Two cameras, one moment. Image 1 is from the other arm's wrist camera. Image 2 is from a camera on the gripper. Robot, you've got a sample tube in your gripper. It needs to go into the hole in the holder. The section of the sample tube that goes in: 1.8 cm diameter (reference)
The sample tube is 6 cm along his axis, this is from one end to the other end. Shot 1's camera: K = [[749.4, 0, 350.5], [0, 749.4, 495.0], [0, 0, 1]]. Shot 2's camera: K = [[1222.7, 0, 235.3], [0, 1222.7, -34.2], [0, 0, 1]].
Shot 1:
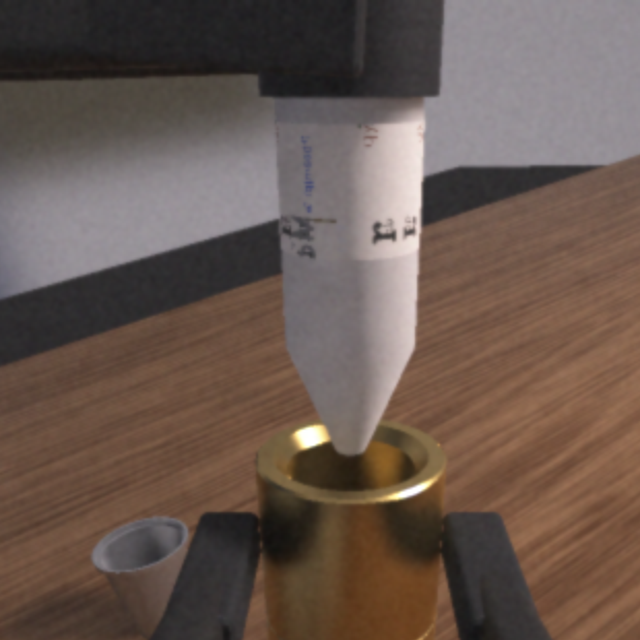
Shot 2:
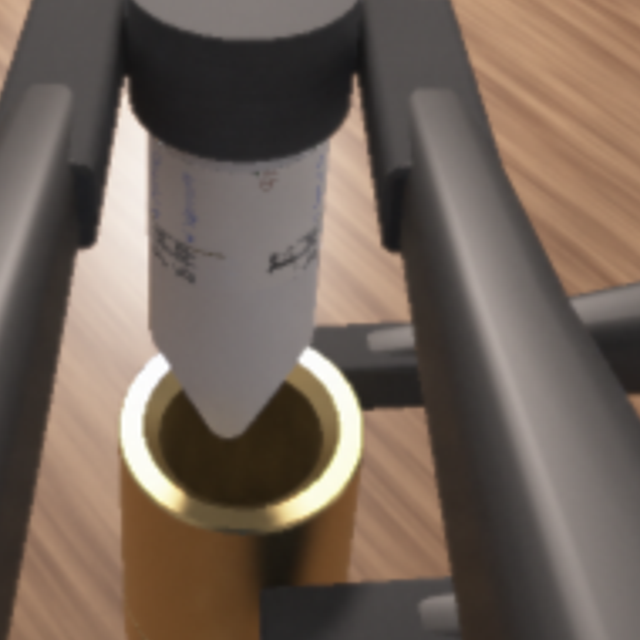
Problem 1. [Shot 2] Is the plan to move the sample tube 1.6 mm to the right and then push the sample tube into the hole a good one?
Yes. It's already straight, so go ahead.
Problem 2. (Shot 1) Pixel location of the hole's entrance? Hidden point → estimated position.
x=350, y=453
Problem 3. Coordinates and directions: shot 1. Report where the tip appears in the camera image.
x=350, y=448
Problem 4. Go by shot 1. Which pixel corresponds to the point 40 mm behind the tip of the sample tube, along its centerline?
x=349, y=157
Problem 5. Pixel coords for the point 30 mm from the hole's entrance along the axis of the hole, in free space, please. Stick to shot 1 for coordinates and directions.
x=350, y=244
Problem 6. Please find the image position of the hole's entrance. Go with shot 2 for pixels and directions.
x=241, y=421
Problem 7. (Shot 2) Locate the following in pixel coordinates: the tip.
x=227, y=421
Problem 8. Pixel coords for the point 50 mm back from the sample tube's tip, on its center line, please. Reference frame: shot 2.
x=240, y=62
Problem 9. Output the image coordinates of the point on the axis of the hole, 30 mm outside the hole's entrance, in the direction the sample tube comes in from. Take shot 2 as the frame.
x=250, y=223
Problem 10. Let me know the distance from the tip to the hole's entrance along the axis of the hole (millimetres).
0.2 mm
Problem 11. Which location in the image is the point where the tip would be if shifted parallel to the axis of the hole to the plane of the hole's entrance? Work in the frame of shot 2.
x=227, y=421
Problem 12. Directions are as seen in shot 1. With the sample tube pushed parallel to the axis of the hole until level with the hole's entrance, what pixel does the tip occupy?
x=350, y=449
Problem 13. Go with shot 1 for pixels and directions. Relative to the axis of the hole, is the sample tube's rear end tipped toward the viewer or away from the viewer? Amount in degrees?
0 deg
